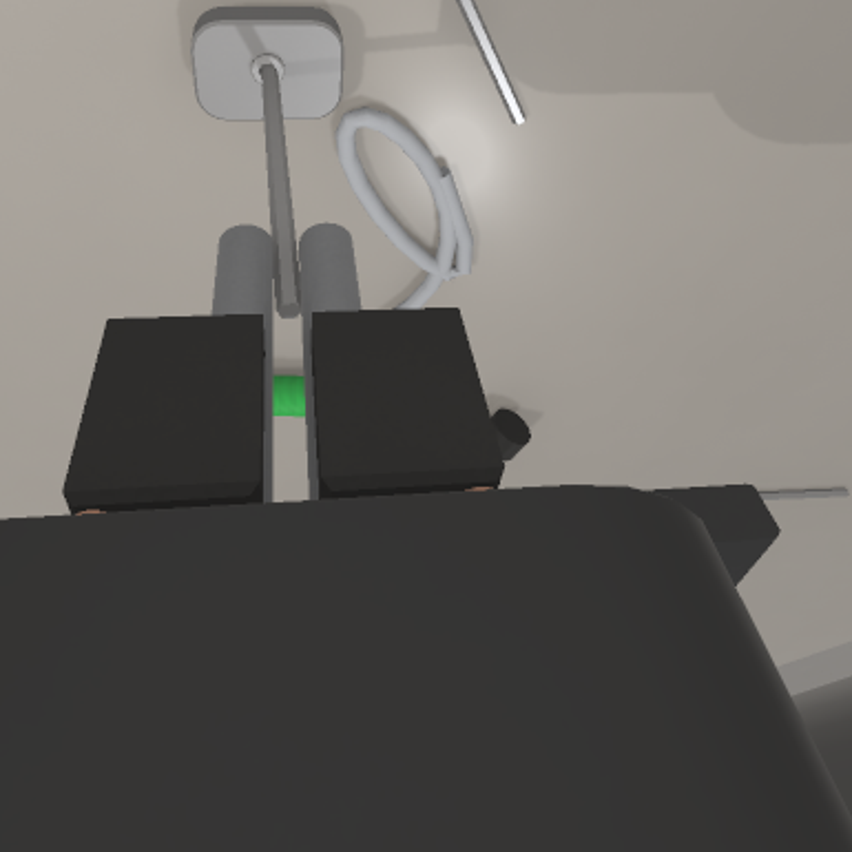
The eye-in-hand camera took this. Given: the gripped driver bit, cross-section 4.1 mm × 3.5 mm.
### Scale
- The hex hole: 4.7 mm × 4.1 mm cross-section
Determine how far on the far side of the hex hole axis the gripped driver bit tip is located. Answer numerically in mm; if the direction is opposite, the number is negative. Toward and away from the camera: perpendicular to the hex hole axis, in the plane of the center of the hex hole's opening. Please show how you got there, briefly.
Tip at (269, 74), hex hole at (267, 71)
Gap along the axis ≈ 0.2 mm
Pushed straight in, it lands at (269, 73)
Its miss has a component of 2.1 px to the far side
Scale that way ≈ 3.85 px/mm
Offset = 2.1 / 3.85 = 0.5 mm
So: 0.5
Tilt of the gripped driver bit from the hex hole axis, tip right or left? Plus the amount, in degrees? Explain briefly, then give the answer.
Tip at (269, 74)
50 mm back along its center line: (280, 195)
If it were straight, that would be at (273, 197)
The difference has a component of 6.6 px right
At about 5.54 px/mm, that's 6.6 / 5.54 = 1.2 mm
Its back end leans asin(1.2 / 50) = 1° that way, so its tip points left
So: Left, 1°
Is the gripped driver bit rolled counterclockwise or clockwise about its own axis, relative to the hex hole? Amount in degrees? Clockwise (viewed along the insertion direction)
Can't tell exactly from this view: probably between 17° clockwise and 16° counterclockwise. I'd look again from closer, or from another side.
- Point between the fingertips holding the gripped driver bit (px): (286, 240)
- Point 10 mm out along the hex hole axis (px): (268, 91)
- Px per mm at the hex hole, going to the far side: 3.9
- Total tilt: 1°
